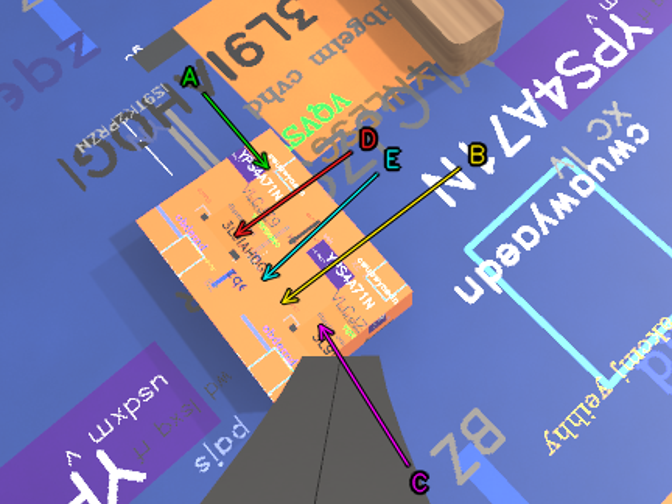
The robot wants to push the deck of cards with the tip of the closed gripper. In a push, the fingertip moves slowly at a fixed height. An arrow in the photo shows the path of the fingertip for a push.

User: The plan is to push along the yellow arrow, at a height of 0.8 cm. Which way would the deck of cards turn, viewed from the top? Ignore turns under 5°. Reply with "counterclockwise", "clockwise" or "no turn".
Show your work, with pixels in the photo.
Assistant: The push goes from (459, 168) to (283, 302).
In the photo, it goes mostly left.
The center of mass is at (275, 263).
The push's line passes below the center of mass.
Pushing left, below the center of mass, turns it clockwise.
Answer: clockwise
